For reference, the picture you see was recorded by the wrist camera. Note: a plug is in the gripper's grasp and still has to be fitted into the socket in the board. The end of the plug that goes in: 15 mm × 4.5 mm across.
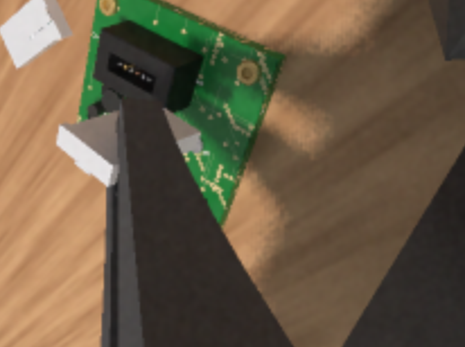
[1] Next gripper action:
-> Swing the plug's back end 5° toward the bottom of the picture and 3° nearer to the camera, pivoting on its leading end. Shift the plug 15.5 mm toward the top of the picture and 16.6 mm further from the camera. Then slide it straight in.
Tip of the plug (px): (174, 124)
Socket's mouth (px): (130, 73)
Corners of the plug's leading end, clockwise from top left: (153, 100), (202, 131), (196, 148), (149, 116)
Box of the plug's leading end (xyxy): [149, 100, 202, 148]
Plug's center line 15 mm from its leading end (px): (127, 139)
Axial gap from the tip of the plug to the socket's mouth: 11.1 mm
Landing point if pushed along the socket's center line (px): (202, 110)
